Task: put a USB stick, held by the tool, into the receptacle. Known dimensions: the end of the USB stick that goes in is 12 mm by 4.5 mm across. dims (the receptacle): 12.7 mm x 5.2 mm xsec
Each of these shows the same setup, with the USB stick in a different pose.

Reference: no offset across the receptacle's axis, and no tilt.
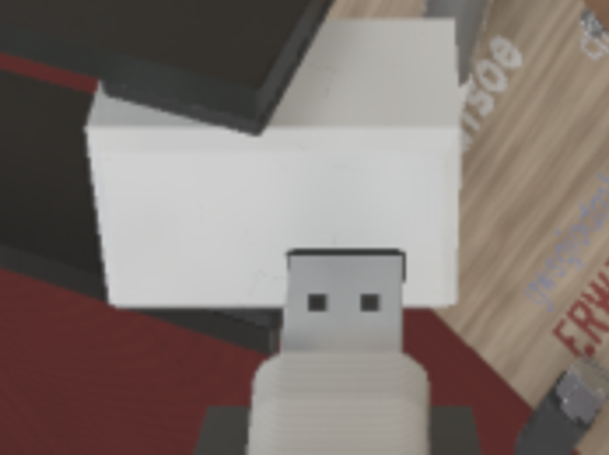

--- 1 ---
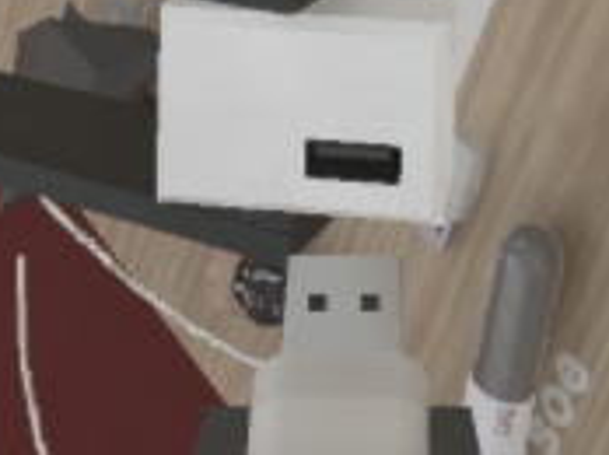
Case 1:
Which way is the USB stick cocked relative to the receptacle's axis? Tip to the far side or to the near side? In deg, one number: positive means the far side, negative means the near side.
-21
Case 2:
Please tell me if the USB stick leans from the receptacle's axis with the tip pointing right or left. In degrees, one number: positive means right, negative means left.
-12
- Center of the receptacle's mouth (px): (352, 161)
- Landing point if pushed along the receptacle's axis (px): (378, 156)

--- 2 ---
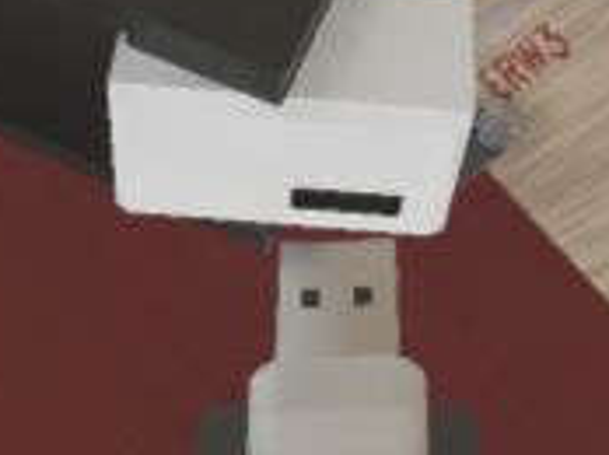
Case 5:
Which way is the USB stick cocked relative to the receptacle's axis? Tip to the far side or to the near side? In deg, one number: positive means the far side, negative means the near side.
+3
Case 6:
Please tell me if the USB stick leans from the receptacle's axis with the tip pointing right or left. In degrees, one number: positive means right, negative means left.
-3
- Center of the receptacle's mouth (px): (346, 202)
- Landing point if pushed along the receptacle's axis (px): (342, 180)

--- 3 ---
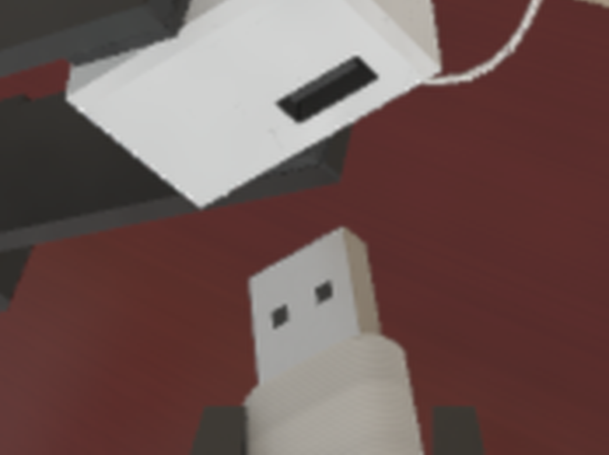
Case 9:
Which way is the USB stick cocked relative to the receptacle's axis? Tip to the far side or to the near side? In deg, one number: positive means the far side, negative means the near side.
-4
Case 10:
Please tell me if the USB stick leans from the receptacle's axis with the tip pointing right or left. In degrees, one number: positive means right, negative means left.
-6
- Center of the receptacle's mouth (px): (327, 90)
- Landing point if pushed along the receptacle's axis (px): (303, 88)

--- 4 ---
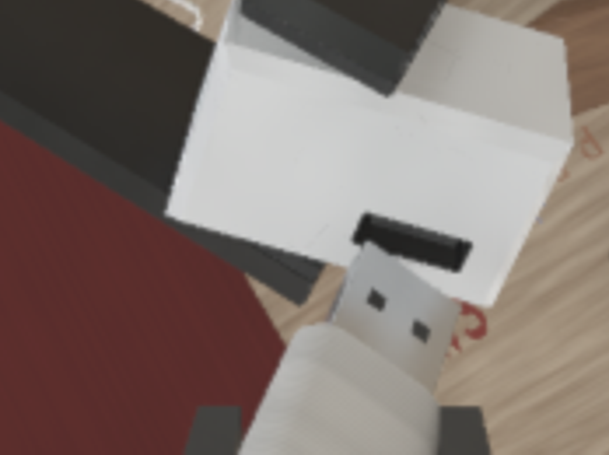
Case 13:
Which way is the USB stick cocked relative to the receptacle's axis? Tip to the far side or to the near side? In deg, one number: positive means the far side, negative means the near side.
+4
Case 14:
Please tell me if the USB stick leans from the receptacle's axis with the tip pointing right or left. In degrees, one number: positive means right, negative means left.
+15
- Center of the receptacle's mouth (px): (411, 242)
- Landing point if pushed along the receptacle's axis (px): (407, 253)

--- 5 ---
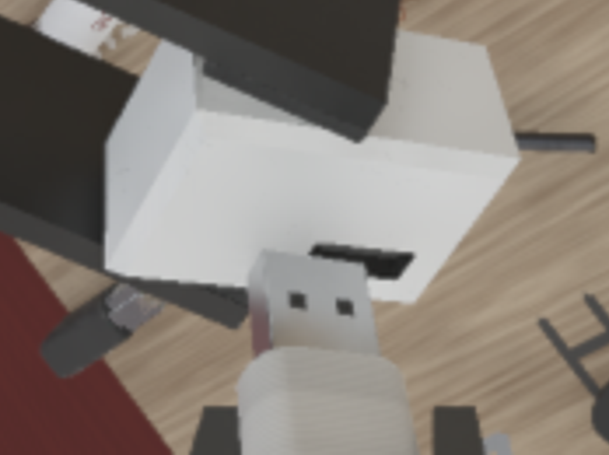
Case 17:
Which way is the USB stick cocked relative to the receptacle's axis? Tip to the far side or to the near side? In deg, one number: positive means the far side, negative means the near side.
+7
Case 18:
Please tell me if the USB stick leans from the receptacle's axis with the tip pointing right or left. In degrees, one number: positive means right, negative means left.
-1
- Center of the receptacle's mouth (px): (358, 262)
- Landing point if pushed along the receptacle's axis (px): (302, 242)

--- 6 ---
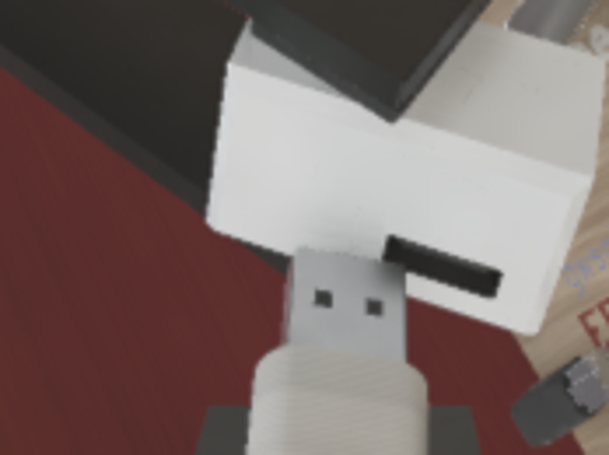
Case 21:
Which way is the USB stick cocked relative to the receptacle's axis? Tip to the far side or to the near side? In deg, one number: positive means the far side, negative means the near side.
+5
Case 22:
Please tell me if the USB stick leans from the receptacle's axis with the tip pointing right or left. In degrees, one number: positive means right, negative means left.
-13
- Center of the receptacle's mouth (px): (441, 267)
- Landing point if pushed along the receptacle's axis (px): (350, 254)

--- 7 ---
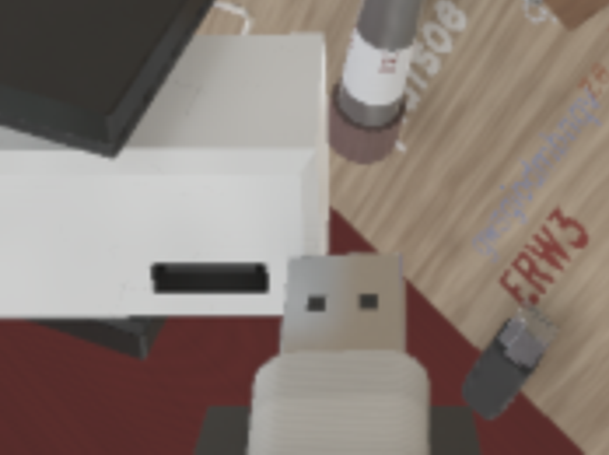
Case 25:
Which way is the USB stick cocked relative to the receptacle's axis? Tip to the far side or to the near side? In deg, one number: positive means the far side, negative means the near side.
+3
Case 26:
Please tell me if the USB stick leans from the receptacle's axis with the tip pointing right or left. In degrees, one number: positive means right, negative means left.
0
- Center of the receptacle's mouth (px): (210, 278)
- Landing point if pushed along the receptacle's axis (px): (346, 262)
